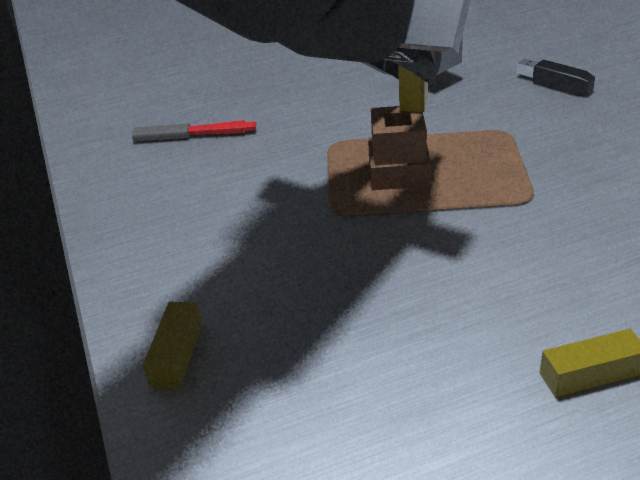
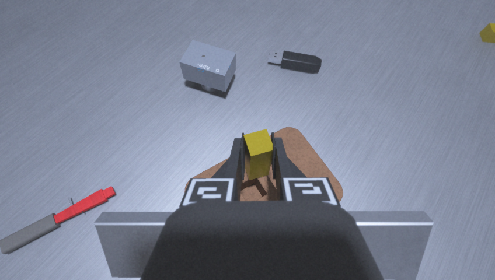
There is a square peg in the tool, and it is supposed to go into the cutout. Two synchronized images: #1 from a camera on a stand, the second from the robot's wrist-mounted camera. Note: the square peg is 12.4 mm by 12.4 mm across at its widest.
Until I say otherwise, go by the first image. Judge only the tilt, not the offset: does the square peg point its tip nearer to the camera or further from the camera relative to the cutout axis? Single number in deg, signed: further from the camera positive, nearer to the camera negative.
-3
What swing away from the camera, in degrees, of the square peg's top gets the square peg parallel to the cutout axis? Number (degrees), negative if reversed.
-3
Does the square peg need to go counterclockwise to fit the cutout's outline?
Yes
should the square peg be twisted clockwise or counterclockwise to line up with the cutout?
counterclockwise
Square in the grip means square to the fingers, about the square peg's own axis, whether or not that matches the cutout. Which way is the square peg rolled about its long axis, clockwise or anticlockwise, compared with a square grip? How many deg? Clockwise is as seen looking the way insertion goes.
17° anticlockwise
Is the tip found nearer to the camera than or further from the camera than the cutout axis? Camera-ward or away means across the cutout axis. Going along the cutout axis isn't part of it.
Further
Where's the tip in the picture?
x=413, y=105
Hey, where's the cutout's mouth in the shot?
x=397, y=118
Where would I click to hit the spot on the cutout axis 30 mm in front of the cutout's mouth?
x=396, y=62
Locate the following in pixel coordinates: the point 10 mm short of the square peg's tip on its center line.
x=413, y=87
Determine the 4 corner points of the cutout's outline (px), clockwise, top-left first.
x=383, y=113, x=410, y=111, x=412, y=124, x=385, y=126
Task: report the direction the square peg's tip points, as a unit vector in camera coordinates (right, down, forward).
[0.08, 0.81, 0.58]
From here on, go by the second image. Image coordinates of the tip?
x=255, y=168
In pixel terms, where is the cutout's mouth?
x=252, y=189
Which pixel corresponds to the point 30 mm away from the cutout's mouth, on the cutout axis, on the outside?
x=255, y=174
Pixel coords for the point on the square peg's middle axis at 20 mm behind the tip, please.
x=257, y=155
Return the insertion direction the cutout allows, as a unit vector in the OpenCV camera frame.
[-0.04, 0.43, 0.90]
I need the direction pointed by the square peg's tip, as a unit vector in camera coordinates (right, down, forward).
[-0.01, 0.47, 0.88]
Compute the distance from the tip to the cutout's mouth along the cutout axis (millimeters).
1
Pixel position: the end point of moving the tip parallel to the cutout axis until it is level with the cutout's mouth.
x=255, y=169
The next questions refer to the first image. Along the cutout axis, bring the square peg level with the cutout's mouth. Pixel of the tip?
x=413, y=107
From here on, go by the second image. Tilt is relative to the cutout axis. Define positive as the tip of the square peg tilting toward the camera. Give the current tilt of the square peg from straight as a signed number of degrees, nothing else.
2
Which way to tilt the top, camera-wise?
Toward the camera.
